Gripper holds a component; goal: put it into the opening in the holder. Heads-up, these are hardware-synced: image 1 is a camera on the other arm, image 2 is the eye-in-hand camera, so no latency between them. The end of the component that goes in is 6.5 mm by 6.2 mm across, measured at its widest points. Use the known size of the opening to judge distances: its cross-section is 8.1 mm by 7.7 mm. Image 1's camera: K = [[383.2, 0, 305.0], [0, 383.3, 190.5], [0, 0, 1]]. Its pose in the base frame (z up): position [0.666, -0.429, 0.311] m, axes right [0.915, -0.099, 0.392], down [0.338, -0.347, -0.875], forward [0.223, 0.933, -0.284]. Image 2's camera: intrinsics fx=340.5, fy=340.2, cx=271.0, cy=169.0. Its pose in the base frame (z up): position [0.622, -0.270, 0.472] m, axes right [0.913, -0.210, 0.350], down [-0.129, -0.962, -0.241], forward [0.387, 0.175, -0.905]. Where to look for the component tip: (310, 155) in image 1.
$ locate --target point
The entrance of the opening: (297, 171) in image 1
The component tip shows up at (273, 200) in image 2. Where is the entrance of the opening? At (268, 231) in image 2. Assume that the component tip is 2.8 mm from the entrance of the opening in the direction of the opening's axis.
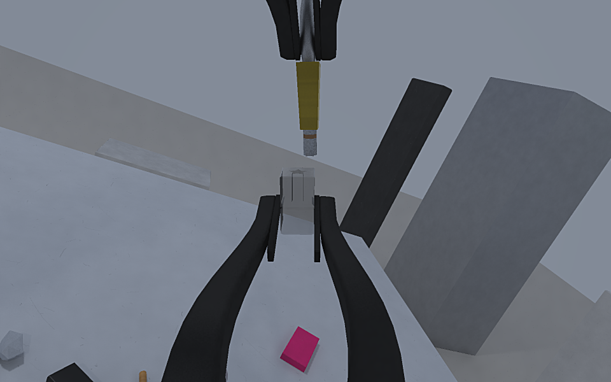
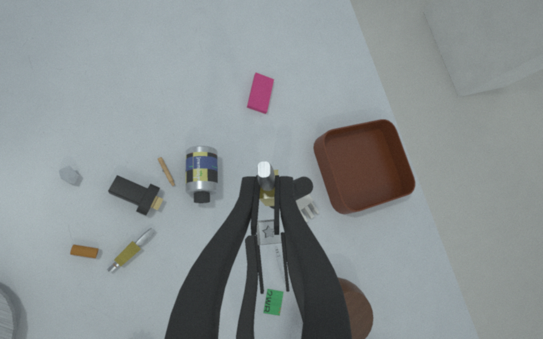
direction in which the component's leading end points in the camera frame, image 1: [0.02, 0.97, 0.23]
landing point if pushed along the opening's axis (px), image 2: (273, 200)
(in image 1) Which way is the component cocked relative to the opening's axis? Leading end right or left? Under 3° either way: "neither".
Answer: neither
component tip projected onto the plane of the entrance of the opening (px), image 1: (309, 161)
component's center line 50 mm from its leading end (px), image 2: (267, 180)
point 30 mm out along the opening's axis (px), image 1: (298, 101)
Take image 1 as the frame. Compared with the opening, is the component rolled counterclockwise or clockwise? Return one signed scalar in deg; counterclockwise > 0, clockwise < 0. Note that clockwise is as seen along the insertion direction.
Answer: -4
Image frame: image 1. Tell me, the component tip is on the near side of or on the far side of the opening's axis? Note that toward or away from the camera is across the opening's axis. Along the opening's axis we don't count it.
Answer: far side
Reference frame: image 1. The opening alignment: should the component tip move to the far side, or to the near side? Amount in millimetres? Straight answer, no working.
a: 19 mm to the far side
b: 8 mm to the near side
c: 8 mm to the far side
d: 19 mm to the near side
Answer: d
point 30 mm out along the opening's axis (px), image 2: (266, 231)
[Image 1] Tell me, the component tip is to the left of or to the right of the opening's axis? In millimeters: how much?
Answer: right, 6 mm
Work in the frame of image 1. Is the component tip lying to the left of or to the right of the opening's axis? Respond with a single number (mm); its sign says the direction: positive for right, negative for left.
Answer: 6
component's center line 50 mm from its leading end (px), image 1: (308, 45)
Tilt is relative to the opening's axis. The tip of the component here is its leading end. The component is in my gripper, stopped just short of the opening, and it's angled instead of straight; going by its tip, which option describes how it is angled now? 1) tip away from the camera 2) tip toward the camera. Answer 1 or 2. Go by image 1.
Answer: 2
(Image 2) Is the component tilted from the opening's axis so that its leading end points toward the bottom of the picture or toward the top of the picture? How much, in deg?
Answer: down, 5°
